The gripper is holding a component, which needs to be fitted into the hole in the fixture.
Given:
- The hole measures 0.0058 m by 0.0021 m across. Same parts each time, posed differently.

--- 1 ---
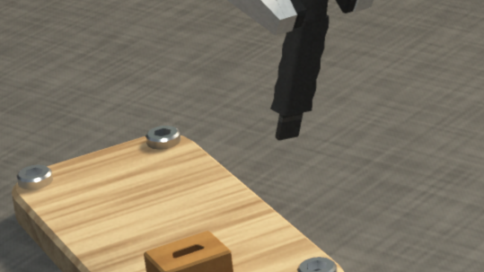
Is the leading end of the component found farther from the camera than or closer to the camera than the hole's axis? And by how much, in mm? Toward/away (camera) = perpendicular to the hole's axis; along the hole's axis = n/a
10 mm farther
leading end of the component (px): (285, 137)
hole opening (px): (186, 250)

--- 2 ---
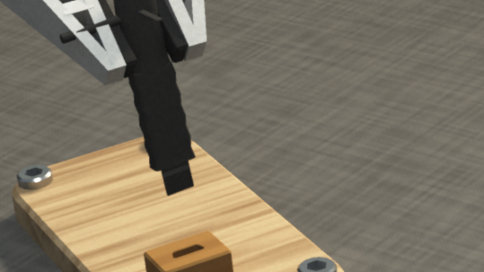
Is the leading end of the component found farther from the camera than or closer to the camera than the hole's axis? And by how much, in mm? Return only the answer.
0 mm
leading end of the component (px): (179, 190)
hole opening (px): (186, 250)

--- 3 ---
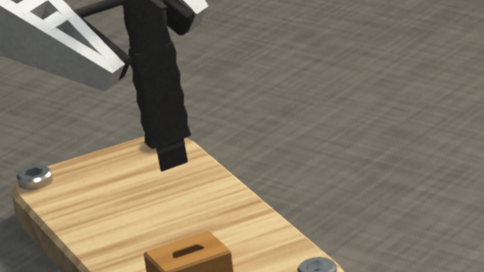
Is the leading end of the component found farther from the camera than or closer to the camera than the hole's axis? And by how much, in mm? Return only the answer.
1 mm farther
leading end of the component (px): (173, 165)
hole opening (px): (186, 250)

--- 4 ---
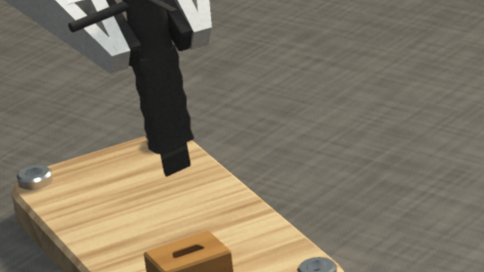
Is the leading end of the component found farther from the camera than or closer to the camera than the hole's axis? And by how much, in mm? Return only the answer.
0 mm
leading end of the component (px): (176, 170)
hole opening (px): (186, 250)

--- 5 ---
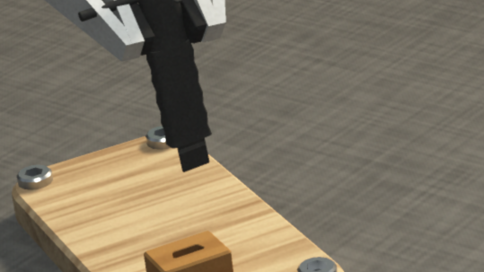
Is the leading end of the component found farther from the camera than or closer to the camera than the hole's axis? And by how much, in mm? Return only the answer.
1 mm farther
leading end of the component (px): (194, 166)
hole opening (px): (186, 250)

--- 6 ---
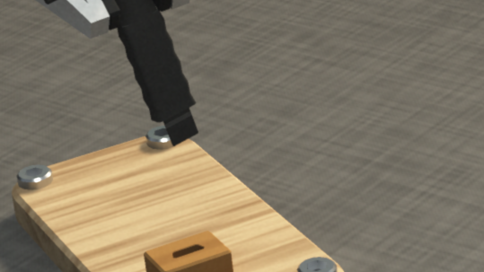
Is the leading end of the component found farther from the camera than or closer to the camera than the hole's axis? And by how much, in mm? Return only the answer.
1 mm closer
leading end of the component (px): (184, 139)
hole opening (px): (186, 250)

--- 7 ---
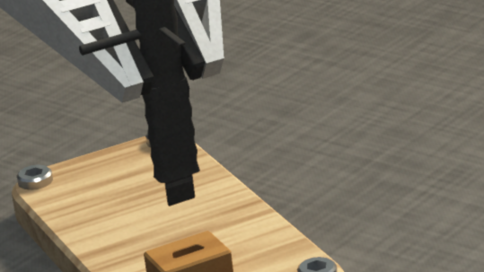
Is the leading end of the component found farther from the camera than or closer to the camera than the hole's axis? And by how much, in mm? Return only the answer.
0 mm
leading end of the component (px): (180, 200)
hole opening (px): (186, 250)

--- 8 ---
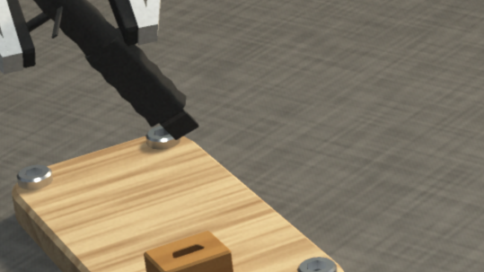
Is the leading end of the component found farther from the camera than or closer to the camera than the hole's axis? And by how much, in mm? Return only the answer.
3 mm farther
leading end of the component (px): (187, 131)
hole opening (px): (186, 250)
